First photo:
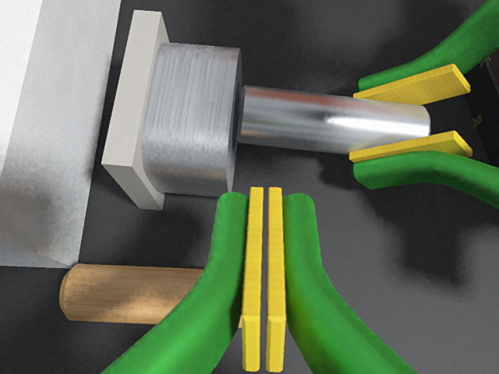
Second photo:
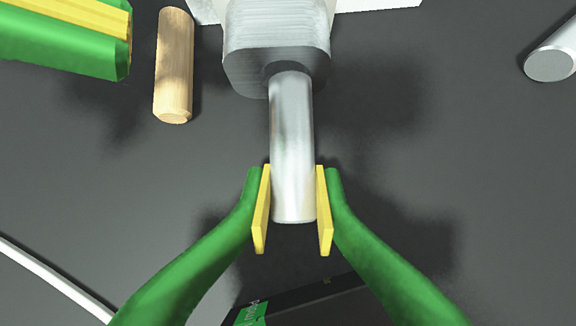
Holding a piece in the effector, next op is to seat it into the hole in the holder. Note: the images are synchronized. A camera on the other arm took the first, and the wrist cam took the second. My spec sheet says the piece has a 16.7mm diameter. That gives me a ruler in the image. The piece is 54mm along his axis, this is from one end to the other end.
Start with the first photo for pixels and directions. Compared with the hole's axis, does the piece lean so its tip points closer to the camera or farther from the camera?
closer
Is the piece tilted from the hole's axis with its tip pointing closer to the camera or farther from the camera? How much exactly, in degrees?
4 degrees closer
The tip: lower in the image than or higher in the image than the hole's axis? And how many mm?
1 mm higher
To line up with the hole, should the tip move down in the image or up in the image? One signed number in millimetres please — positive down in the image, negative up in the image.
1
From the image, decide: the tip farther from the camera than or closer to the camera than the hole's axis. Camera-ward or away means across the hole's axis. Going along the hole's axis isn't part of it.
farther
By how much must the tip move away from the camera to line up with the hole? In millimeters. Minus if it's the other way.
-2
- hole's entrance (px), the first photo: (236, 117)
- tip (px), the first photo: (239, 113)
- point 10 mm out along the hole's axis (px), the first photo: (270, 120)
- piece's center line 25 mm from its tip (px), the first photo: (324, 123)
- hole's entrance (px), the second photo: (284, 77)
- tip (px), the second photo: (289, 80)
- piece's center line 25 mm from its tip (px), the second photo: (291, 142)
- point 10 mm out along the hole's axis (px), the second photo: (285, 101)
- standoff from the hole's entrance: 1 mm
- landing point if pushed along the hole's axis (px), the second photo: (289, 78)
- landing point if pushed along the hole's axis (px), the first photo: (236, 113)
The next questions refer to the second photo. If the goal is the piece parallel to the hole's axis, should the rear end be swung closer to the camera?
yes
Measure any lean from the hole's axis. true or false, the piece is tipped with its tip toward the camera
true
